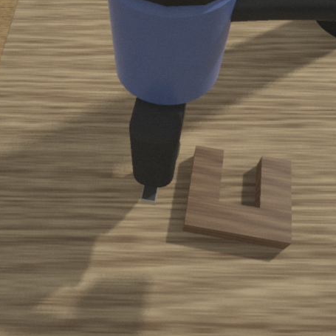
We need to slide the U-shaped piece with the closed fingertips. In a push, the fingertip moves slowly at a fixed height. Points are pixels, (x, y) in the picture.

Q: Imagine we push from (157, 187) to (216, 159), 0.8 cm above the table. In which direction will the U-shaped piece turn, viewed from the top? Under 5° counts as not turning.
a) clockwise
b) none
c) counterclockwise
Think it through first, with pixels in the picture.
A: In the picture, it goes mostly right.
The center of mass is at (237, 199).
The push's line passes above the center of mass.
Pushing right, above the center of mass, turns it clockwise.
Answer: a
